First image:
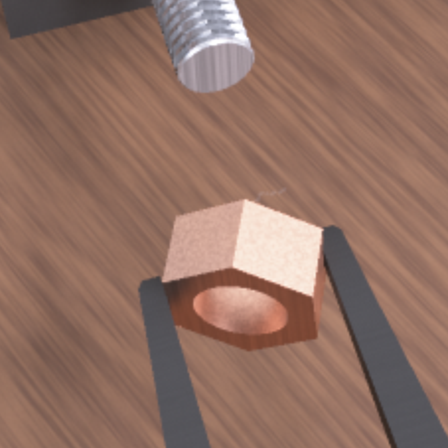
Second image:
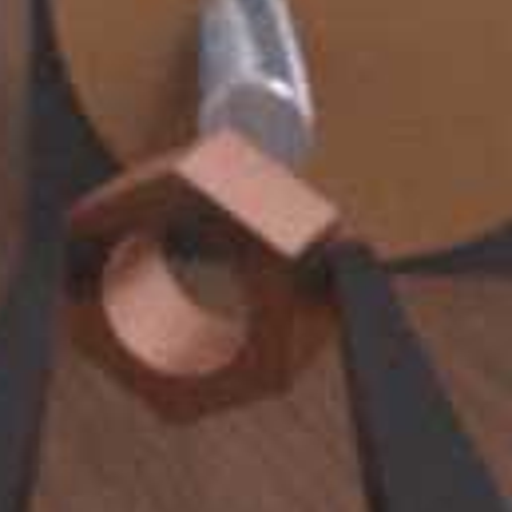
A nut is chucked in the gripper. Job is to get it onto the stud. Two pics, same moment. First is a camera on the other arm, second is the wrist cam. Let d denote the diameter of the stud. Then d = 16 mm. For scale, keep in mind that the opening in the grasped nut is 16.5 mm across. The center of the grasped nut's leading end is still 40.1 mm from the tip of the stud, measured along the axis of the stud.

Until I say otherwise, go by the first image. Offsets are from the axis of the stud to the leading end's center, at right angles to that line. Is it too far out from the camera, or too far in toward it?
Too far in toward the camera, 0.9 mm.
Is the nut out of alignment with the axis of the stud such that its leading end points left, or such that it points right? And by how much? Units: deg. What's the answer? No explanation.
Right, 25 deg
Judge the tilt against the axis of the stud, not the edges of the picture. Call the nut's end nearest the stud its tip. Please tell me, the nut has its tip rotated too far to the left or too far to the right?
Too far to the right.
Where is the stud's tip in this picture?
(216, 67)
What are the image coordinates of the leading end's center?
(252, 243)
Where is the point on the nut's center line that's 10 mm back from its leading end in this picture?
(243, 292)
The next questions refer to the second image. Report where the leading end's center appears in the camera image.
(227, 254)
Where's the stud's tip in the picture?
(254, 134)
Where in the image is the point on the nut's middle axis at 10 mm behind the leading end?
(188, 288)
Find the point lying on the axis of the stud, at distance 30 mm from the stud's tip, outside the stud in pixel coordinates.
(263, 222)
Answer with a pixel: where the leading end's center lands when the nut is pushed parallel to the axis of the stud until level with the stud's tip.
(221, 131)
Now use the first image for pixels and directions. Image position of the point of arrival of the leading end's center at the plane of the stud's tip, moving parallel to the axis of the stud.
(194, 72)
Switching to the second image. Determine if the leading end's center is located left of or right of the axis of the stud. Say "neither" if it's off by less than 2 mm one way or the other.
Left
